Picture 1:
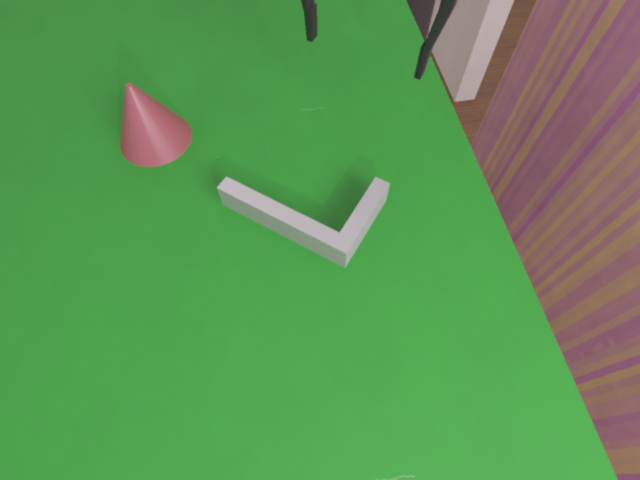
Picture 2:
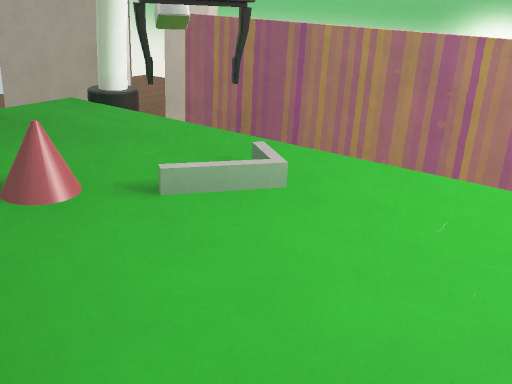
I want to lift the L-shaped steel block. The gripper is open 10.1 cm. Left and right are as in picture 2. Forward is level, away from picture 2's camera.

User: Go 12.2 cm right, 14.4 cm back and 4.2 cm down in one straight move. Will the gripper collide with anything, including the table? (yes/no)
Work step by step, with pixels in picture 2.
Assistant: Path of the gripper's tip: [193, 83] to [297, 153]
Height above the table: 8.4 cm to 4.2 cm
Nothing is in the way.
Answer: no
